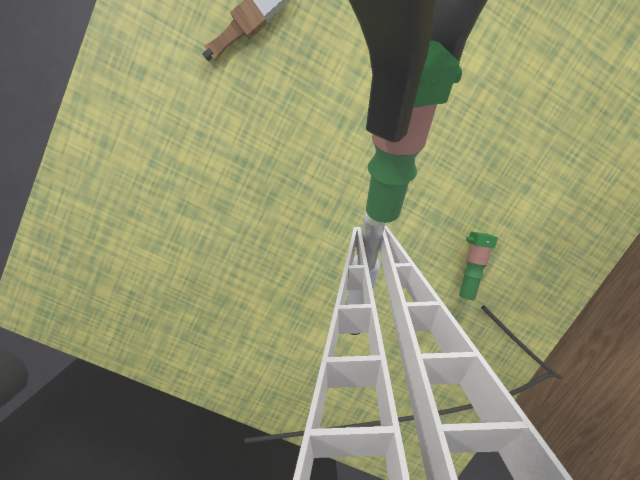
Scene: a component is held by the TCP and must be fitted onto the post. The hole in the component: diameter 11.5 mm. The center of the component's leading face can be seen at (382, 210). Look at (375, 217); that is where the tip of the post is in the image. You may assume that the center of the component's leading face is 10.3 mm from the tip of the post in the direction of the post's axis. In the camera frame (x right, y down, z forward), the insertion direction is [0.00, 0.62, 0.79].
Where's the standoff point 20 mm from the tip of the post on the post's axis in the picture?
(381, 186)
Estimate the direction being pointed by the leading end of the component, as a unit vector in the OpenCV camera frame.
[0.00, 0.62, 0.79]
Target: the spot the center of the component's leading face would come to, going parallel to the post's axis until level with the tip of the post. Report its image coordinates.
(379, 225)
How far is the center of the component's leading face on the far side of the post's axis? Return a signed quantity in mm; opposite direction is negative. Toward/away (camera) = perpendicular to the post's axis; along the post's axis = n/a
-4.2
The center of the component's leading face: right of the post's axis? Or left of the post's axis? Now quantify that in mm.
Right, 2.7 mm
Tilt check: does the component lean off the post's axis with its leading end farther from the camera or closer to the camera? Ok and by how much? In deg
0 degrees
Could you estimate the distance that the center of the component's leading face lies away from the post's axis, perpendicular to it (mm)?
5.0 mm
